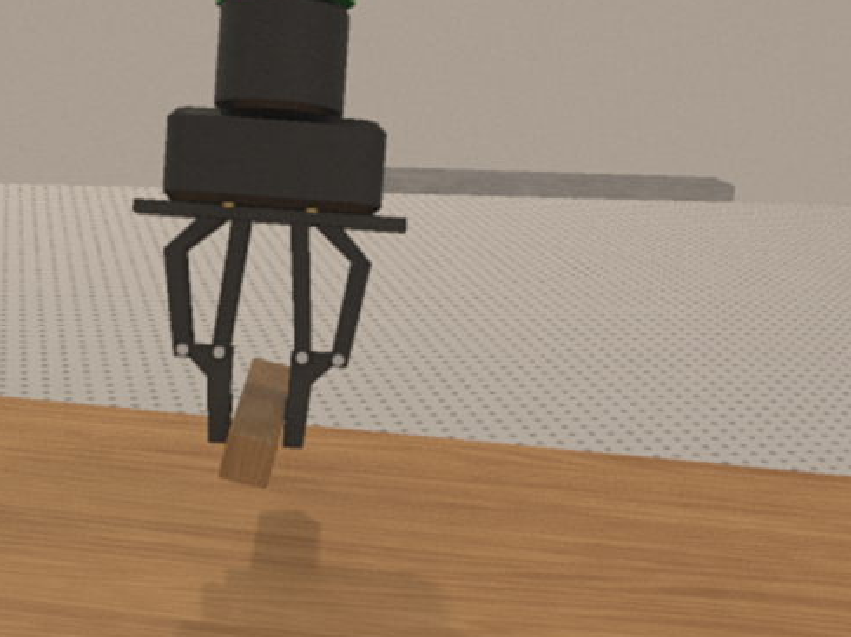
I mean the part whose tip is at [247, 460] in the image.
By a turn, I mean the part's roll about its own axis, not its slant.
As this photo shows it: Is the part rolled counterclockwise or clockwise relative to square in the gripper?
Clockwise
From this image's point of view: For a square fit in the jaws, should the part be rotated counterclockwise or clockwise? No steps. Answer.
Counterclockwise
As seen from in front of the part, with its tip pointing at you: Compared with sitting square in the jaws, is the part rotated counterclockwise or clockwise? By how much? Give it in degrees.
Clockwise, 11.4°
